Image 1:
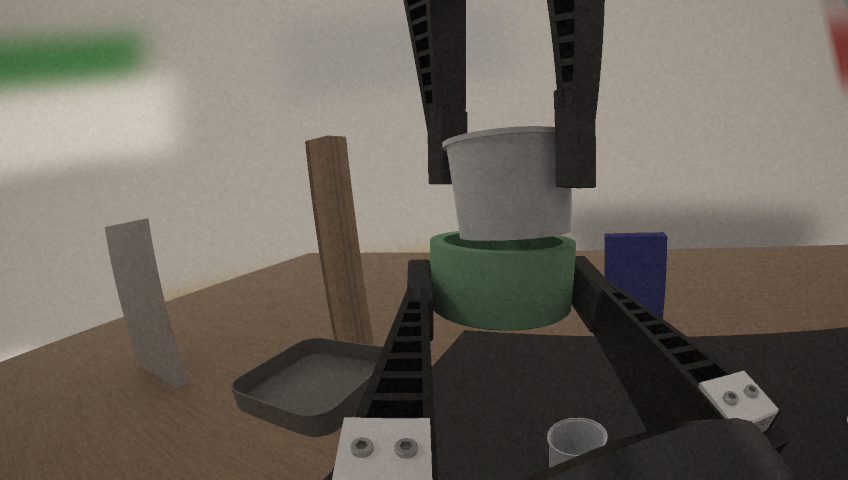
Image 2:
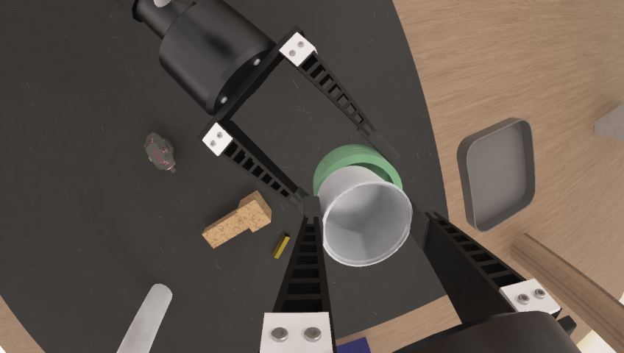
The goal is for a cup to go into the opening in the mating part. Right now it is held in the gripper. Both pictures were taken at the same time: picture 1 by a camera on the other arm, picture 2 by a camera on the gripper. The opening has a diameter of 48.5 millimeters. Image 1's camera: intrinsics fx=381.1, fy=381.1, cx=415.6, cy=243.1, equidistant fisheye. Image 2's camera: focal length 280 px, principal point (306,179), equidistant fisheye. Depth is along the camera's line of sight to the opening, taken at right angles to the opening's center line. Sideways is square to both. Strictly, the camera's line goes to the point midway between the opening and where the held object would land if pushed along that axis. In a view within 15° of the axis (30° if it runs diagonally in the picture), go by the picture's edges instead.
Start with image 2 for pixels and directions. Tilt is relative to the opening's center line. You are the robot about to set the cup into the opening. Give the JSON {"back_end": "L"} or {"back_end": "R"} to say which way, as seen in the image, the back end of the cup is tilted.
{"back_end": "R"}
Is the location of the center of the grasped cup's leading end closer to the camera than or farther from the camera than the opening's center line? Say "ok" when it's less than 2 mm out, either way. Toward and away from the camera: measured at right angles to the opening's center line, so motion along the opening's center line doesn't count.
closer
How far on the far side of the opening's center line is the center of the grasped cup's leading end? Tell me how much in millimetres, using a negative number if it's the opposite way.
-3.9
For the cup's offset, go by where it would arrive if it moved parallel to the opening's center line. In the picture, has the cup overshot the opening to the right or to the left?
It has overshot to the left.
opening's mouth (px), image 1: (503,239)
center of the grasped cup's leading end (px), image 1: (515,233)
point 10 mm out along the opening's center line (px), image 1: (503,214)
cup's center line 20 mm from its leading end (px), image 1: (511,182)
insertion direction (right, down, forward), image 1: [0.02, 0.98, 0.17]
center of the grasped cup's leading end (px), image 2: (350,198)
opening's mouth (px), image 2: (359,198)
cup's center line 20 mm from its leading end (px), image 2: (359,212)
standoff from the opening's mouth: 3.1 mm
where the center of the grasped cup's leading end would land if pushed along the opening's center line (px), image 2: (350,196)
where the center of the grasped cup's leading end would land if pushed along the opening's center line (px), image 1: (515,241)
